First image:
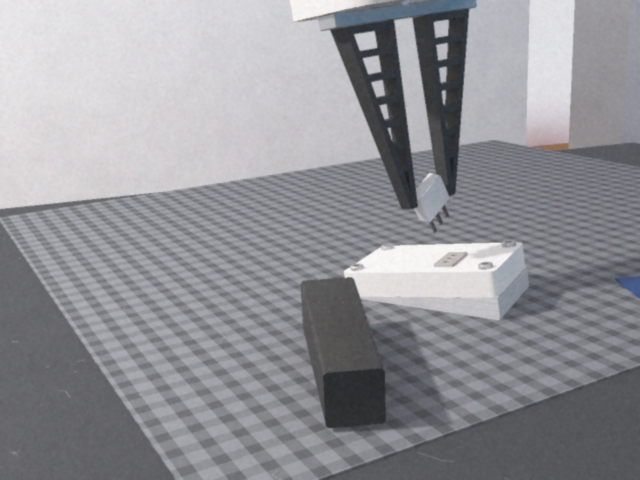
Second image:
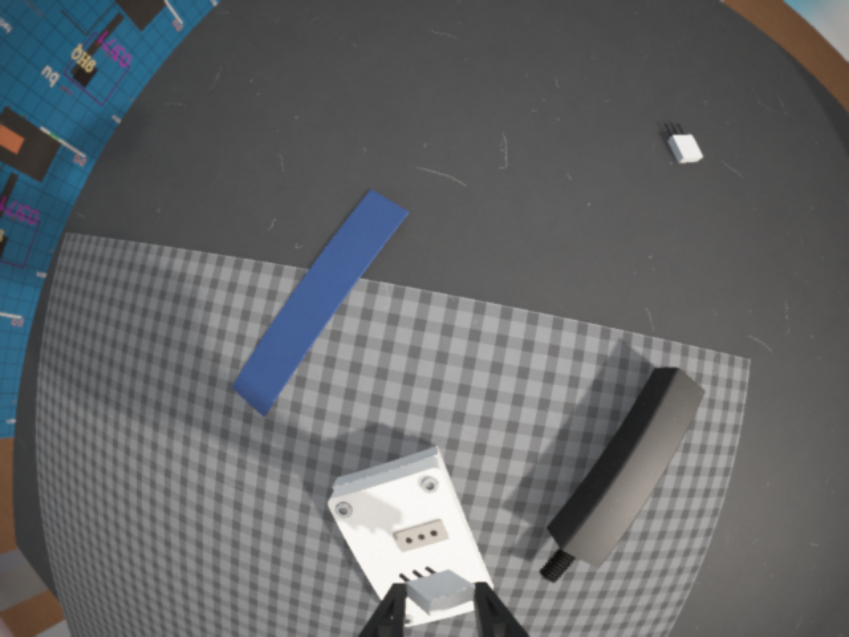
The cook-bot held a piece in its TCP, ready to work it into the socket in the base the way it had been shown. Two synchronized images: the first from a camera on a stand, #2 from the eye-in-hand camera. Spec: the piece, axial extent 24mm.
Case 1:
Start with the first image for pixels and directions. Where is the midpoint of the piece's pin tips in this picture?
[441, 223]

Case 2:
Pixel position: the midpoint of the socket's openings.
[450, 258]

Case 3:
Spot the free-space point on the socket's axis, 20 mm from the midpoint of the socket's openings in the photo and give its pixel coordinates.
[444, 216]

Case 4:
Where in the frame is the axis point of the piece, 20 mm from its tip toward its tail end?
[427, 193]

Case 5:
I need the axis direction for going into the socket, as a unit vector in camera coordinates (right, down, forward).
[0.17, 0.96, 0.22]

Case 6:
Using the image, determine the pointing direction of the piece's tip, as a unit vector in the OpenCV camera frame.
[0.40, 0.67, 0.62]

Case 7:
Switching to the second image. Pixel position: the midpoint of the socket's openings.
[420, 537]

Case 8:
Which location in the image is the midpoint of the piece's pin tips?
[414, 571]

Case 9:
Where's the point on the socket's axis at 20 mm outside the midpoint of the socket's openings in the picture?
[420, 568]

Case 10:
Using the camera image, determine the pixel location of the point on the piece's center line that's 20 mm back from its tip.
[445, 595]

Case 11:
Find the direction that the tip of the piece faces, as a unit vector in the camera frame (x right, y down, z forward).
[-0.49, 0.19, 0.85]

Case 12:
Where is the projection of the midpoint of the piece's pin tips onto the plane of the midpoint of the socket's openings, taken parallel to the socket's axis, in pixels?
[415, 547]

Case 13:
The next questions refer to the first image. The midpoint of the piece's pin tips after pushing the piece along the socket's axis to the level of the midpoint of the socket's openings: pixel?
[445, 255]

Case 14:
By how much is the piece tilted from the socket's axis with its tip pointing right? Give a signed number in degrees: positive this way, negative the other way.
12

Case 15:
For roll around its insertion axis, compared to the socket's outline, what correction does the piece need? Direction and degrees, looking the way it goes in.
Counterclockwise 21°

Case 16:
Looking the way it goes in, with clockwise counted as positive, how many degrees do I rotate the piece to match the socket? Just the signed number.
-21

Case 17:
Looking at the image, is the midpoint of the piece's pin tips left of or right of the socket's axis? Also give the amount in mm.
Left, 2.1 mm

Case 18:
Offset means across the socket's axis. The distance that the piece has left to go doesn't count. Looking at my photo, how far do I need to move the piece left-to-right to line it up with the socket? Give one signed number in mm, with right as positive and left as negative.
+2.1 mm

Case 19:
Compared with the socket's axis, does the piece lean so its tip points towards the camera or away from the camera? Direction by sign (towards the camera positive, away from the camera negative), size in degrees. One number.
-30

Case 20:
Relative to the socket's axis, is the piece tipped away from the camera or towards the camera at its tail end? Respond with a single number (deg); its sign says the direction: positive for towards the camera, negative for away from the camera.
30

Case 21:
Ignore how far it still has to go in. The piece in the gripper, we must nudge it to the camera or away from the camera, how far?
To the camera, 5.1 mm.

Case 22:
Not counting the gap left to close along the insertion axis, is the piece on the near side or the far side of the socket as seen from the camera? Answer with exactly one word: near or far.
far

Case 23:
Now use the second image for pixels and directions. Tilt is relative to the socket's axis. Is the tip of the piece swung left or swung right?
It's swung left.

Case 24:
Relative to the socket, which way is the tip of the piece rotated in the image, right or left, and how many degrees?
Left, 29 degrees
